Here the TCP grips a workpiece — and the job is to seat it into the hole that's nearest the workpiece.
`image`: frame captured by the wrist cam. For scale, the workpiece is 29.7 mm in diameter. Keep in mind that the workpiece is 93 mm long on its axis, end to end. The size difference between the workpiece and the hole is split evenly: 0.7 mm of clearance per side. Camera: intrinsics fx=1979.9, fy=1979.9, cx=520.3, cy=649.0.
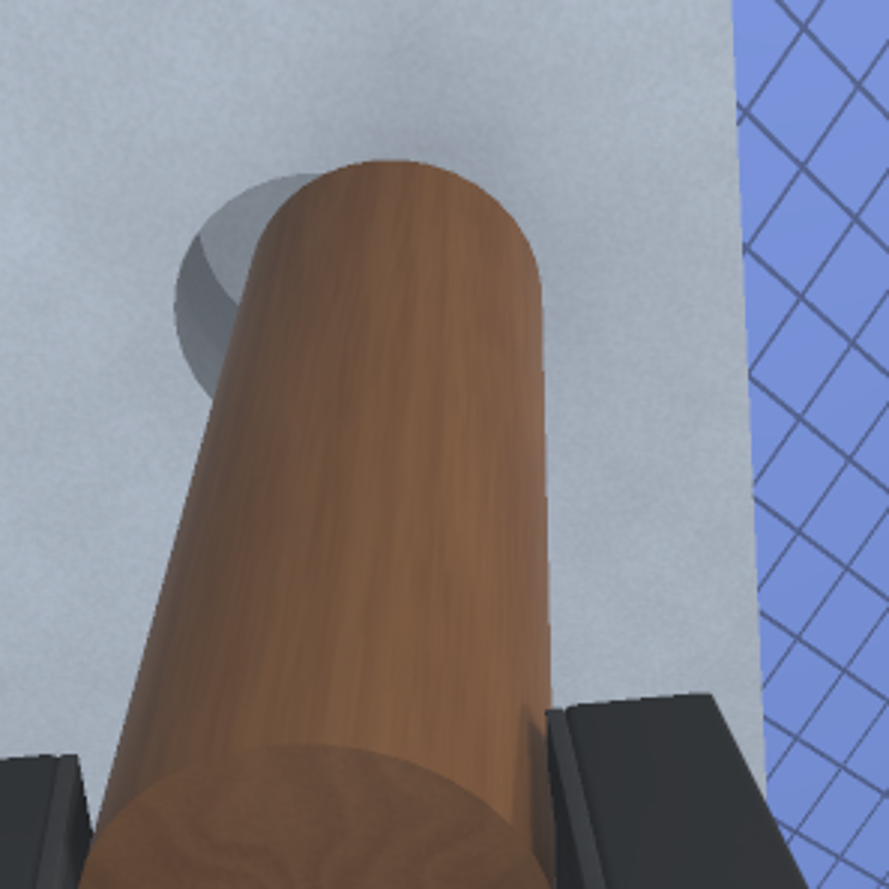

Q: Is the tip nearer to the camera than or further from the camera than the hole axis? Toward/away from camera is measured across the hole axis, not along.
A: Nearer
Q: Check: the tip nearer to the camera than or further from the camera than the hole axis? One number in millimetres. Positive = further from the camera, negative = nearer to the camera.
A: -5.8
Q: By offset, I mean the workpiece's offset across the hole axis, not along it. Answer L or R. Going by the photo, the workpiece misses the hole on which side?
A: R
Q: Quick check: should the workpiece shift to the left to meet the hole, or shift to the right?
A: It should shift to the left.
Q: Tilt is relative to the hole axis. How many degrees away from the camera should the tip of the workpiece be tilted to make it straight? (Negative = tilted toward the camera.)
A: 3°
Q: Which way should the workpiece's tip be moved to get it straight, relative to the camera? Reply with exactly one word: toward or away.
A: away
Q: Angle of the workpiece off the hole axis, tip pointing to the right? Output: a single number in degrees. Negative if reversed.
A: +3
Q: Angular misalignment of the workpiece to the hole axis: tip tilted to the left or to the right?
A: Right
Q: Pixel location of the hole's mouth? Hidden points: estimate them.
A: [322, 316]
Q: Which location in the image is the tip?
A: [395, 301]
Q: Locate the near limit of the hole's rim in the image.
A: [327, 173]
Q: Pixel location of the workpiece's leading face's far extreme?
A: [388, 431]
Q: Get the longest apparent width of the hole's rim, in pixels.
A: 296 px
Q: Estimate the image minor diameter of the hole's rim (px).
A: 273 px
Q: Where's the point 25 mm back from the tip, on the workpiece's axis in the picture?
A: [381, 417]
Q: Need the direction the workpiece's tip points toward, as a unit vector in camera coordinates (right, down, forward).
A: [0.00, -0.56, 0.83]
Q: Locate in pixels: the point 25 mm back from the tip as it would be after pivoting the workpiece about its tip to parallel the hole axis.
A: [395, 407]
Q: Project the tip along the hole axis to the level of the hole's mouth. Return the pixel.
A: [395, 268]
